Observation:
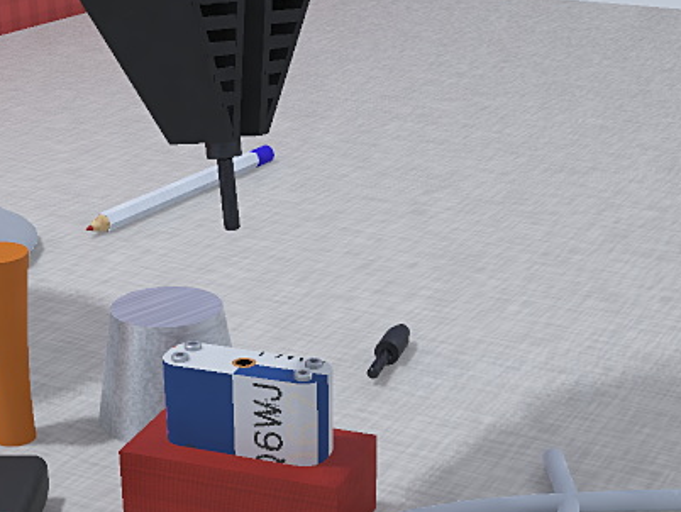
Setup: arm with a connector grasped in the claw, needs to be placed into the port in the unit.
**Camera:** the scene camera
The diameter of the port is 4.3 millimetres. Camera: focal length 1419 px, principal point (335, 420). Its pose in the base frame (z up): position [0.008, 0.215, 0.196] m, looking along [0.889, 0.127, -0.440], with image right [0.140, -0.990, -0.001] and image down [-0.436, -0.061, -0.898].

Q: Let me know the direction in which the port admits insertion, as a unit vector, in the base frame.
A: [0.00, 0.00, -1.00]
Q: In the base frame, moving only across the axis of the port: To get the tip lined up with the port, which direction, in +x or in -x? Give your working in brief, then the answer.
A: Move right ≈ 1.8 mm, along [0.21, -0.98, 0.00]
Move away from the camera ≈ 3.0 mm, along [0.98, 0.21, 0.00]
x: 1.8 × 0.21 + 3.0 × 0.98 = 3.3 mm
Answer: +x
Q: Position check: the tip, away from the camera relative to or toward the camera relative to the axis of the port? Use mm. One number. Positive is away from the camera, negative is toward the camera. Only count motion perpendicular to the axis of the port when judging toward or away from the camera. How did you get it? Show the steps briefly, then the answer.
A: Tip at (232, 230), port at (243, 362)
Gap along the axis ≈ 37.3 mm
Pushed straight in, it lands at (237, 367)
Its miss has a component of 4.7 px toward the camera
Scale that way ≈ 1.55 px/mm
Offset = 4.7 / 1.55 = 3.0 mm
Answer: -3.0
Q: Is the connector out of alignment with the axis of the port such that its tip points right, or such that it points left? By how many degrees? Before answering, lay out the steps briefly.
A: Tip at (232, 230)
20 mm back along its center line: (223, 148)
If it were straight, that would be at (229, 150)
The difference has a component of 6.2 px left
At about 4.13 px/mm, that's 6.2 / 4.13 = 1.5 mm
Its back end leans asin(1.5 / 20) = 4° that way, so its tip points right
Answer: 4° right
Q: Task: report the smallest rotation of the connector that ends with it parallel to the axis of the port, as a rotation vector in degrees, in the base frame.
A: [6, -9, 0]
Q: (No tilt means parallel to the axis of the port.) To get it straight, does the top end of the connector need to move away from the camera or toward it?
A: Toward
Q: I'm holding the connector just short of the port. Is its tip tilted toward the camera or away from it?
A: Toward the camera.
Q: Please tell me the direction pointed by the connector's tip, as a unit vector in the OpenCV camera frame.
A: [0.09, 0.96, 0.28]
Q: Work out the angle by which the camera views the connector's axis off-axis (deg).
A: 82
